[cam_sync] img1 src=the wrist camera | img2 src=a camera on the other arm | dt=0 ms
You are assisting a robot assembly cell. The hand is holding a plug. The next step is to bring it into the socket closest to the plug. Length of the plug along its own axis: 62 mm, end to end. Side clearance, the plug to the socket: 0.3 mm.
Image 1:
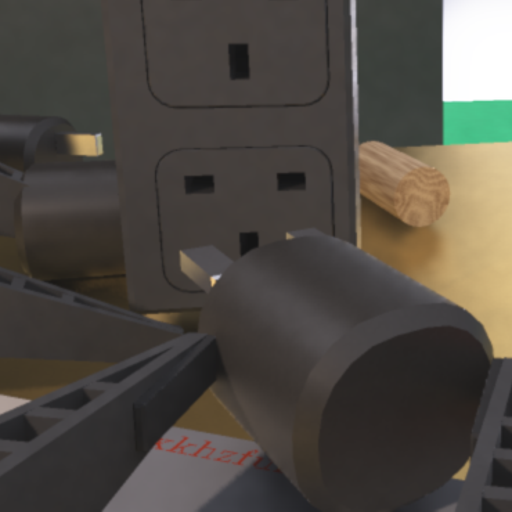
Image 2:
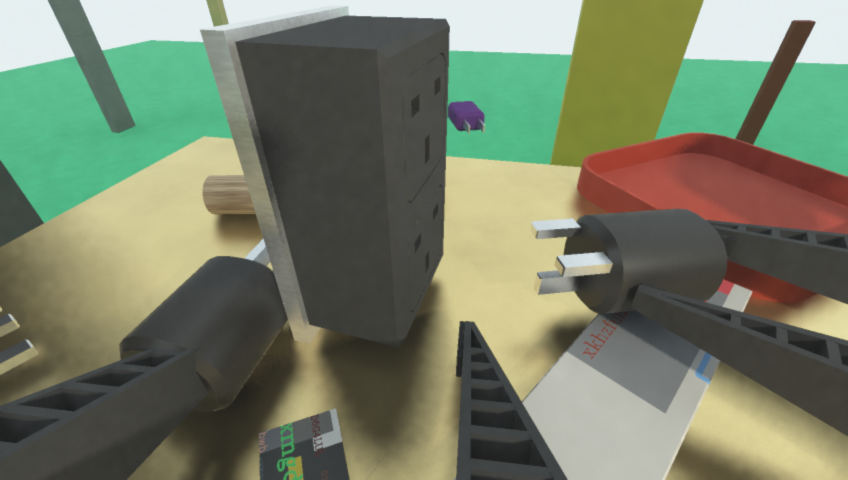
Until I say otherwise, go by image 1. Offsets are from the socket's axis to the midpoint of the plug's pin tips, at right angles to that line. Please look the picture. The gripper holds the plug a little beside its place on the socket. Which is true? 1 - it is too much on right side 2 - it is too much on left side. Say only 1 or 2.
1
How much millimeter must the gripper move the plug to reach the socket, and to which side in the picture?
4 mm to the left
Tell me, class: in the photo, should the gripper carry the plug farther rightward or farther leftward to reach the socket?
It should carry it farther leftward.
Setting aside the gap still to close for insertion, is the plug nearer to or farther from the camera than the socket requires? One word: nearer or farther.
farther
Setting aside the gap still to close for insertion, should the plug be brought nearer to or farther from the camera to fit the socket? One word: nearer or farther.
nearer
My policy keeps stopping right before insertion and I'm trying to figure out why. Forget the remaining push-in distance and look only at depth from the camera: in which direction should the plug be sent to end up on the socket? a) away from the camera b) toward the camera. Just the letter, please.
b
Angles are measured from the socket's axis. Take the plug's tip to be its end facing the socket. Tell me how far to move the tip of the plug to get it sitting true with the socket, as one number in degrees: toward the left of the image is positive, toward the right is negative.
-26°
